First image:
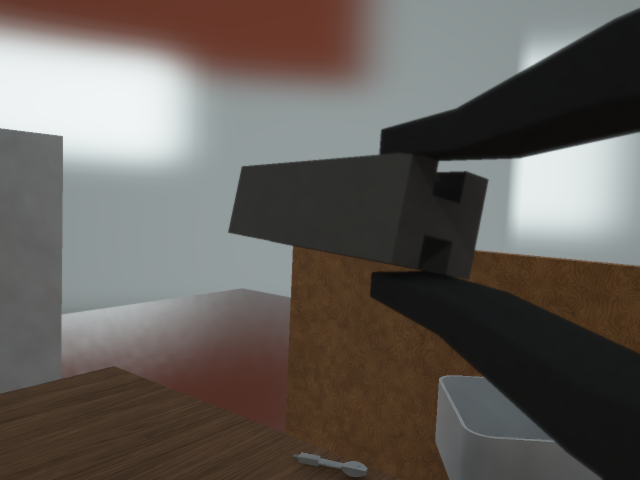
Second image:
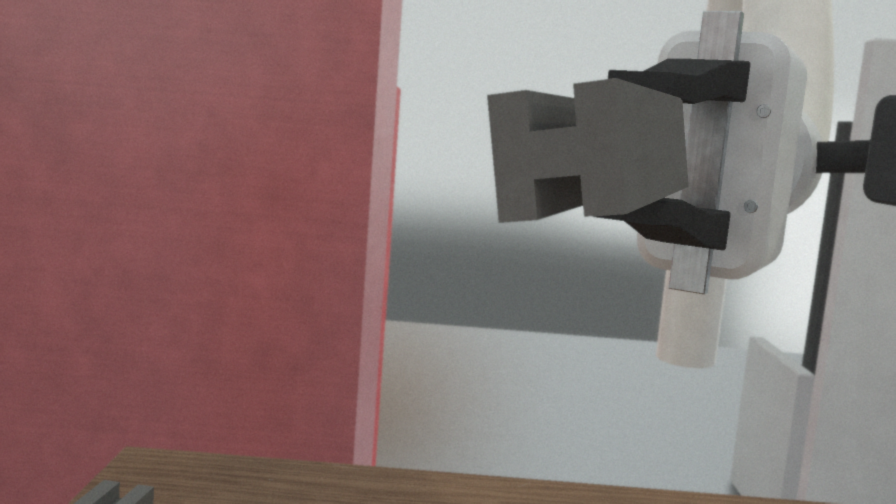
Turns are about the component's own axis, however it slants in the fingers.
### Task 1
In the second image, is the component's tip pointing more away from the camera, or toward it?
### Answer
toward
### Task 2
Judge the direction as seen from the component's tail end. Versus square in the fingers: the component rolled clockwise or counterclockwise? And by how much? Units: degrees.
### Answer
clockwise, 11 degrees
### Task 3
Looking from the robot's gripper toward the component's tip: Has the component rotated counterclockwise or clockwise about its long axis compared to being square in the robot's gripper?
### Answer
clockwise
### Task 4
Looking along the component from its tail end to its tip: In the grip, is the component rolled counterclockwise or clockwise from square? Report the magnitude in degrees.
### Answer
clockwise, 11 degrees
